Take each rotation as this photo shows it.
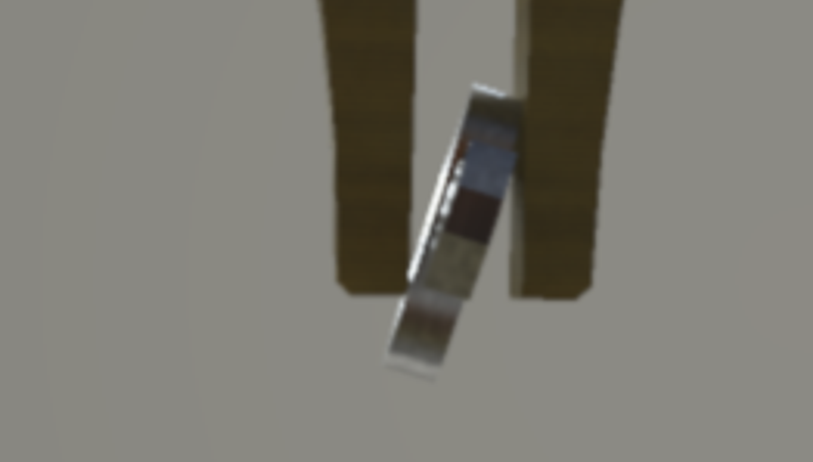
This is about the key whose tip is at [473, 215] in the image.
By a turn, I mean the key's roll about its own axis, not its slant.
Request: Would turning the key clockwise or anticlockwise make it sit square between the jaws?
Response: Anticlockwise
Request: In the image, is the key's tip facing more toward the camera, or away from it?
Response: Toward
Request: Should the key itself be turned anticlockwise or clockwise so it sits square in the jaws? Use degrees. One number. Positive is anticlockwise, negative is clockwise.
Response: 16.4
